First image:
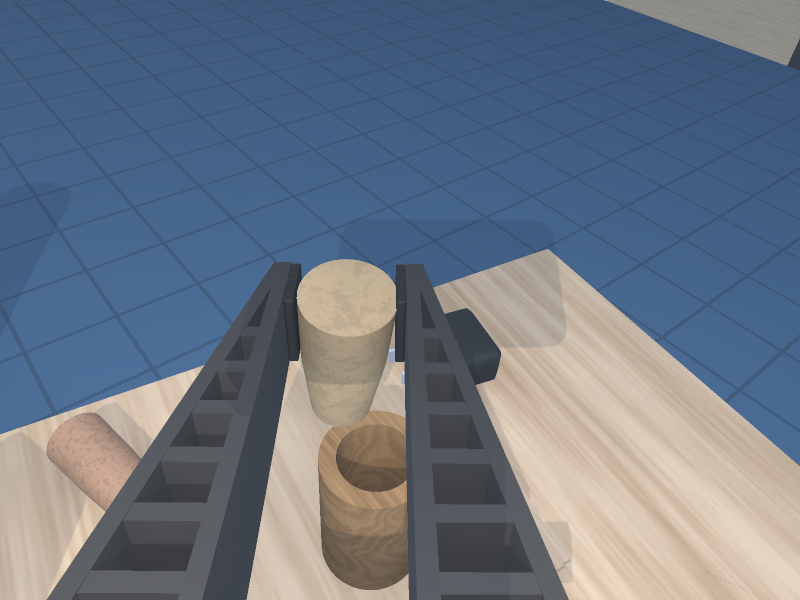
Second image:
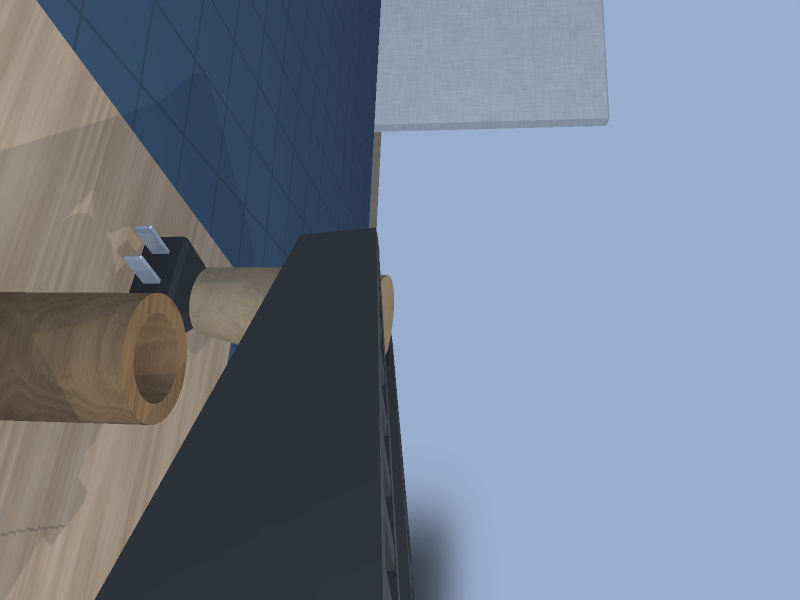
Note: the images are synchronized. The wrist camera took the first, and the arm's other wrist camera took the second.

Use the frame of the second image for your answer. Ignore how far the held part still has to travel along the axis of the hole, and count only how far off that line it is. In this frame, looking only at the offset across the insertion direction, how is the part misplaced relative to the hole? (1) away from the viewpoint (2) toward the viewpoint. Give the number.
1
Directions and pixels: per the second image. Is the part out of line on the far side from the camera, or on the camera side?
On the far side from the camera, 1.2 mm.
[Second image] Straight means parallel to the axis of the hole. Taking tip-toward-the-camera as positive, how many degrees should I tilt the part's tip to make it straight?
4 degrees
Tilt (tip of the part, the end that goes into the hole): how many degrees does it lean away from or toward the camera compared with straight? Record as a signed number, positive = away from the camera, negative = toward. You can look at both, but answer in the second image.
4°
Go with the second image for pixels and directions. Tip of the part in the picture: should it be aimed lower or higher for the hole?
lower
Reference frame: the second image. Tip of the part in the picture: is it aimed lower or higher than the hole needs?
higher
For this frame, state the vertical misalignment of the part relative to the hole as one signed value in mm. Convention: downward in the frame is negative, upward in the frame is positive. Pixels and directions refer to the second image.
+14.2 mm
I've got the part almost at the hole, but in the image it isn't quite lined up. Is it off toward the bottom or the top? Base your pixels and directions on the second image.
top
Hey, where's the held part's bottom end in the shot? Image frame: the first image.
(341, 400)
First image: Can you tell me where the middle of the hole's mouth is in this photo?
(375, 456)
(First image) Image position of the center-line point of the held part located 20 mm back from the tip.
(343, 358)
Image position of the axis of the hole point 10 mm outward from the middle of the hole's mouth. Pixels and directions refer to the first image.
(377, 434)
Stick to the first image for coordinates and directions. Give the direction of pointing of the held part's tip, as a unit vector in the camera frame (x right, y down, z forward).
[-0.10, 0.65, 0.75]
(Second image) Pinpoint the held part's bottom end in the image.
(207, 301)
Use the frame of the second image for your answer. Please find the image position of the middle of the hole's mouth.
(157, 358)
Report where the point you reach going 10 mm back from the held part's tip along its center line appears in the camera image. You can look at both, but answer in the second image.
(244, 306)
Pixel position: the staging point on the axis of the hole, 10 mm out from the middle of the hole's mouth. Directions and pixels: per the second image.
(196, 358)
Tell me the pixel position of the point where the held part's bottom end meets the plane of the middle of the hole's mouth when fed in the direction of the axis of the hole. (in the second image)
(161, 300)
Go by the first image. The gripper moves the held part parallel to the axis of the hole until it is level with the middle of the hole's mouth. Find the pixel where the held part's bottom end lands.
(341, 426)
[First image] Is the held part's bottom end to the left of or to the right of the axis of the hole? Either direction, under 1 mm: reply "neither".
left
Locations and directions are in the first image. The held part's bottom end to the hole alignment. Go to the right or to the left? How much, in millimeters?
10.0 mm right
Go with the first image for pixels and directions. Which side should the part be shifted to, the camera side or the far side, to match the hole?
The camera side, 10.1 mm.
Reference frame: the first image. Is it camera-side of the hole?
No.
